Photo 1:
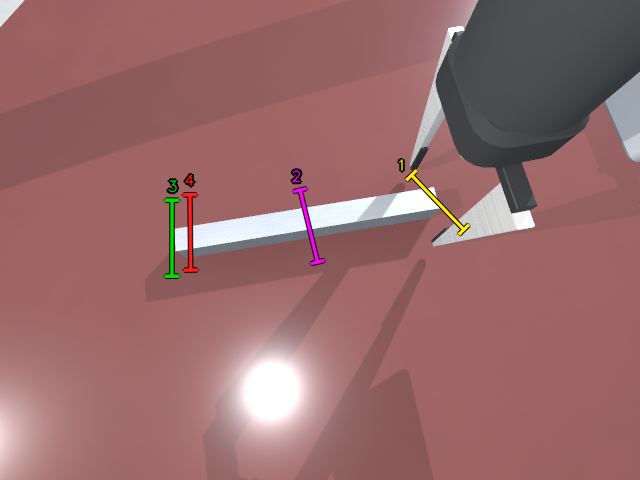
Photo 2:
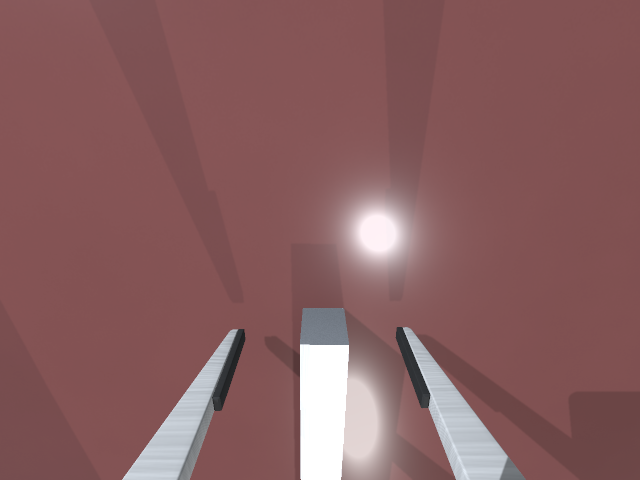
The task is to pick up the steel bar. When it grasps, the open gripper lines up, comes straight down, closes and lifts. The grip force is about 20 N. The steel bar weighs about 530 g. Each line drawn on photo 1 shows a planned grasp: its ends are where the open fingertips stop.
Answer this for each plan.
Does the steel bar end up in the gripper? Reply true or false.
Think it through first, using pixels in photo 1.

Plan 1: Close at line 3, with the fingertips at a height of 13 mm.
Open fingertips: (172, 200) and (171, 276)
Way in: clear.
Between the pads: nothing. They close 2 mm to the side of it.
Answer: false
